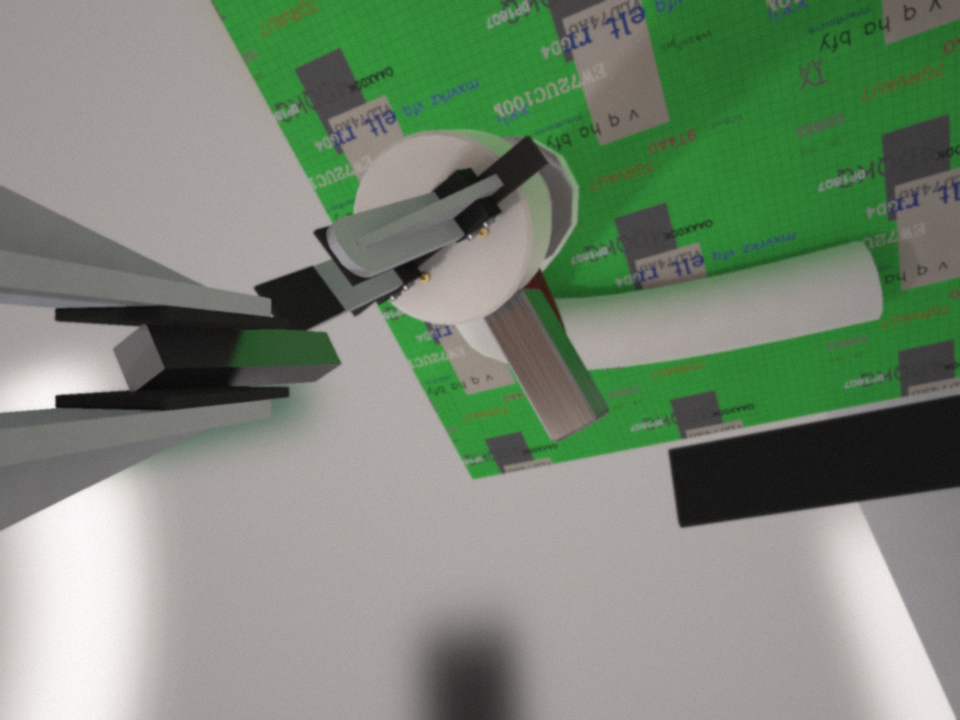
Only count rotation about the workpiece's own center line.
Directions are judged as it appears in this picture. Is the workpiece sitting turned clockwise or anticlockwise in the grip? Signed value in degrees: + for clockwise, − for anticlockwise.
-29
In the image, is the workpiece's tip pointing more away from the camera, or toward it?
Away
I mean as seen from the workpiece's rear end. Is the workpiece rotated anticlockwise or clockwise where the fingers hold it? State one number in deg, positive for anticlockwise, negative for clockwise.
29
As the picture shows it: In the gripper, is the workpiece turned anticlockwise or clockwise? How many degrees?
Anticlockwise, 29°
